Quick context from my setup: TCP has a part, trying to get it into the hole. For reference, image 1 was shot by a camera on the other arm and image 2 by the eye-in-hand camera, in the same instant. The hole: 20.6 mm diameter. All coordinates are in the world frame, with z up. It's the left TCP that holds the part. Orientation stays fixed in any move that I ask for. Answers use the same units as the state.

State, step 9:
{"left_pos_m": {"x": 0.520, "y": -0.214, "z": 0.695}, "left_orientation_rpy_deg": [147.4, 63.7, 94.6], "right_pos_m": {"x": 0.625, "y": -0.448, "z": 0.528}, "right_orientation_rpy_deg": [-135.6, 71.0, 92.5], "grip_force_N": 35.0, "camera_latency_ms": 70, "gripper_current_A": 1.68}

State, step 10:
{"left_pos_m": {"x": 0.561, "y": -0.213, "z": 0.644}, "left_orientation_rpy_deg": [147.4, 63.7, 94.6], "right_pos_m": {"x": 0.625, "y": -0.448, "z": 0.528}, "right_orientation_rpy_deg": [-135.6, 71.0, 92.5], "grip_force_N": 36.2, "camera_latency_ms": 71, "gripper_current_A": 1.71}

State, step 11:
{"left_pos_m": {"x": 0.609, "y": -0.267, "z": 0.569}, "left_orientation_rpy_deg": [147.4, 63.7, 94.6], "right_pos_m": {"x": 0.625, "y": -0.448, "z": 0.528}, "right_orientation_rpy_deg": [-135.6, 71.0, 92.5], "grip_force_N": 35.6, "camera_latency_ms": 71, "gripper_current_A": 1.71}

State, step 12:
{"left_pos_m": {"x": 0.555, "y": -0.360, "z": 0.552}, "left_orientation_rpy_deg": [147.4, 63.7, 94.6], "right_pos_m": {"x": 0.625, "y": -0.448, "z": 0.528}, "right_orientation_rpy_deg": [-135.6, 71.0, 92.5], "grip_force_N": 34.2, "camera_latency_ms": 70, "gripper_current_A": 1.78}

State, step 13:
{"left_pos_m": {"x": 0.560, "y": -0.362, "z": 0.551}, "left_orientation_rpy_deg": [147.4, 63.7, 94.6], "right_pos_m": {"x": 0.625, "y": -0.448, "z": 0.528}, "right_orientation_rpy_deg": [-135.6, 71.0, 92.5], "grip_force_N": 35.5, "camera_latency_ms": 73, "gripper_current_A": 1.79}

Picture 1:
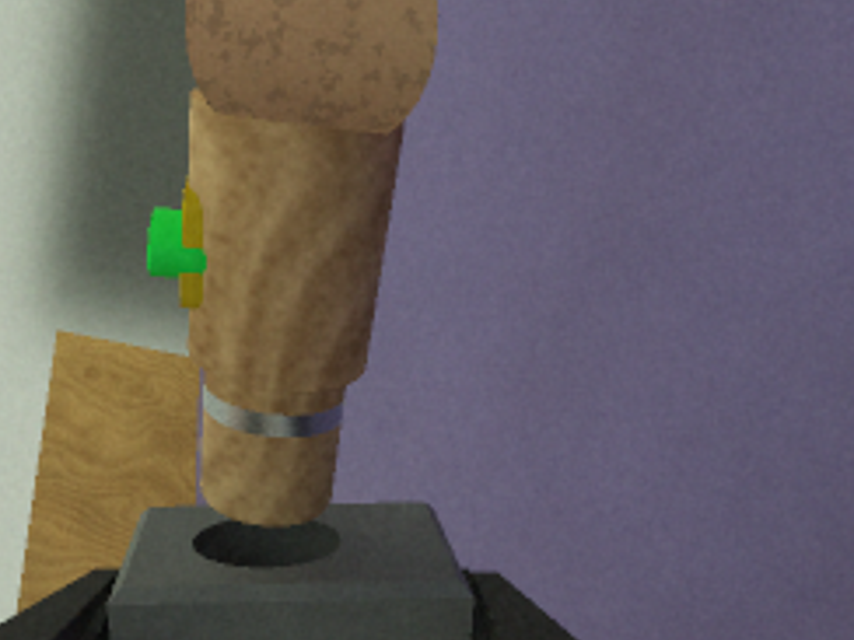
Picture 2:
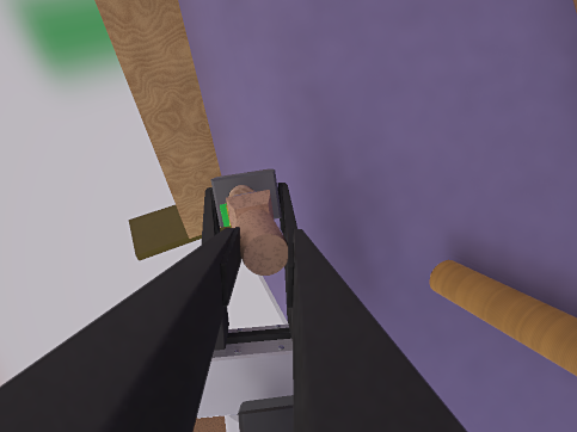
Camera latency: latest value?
73 ms
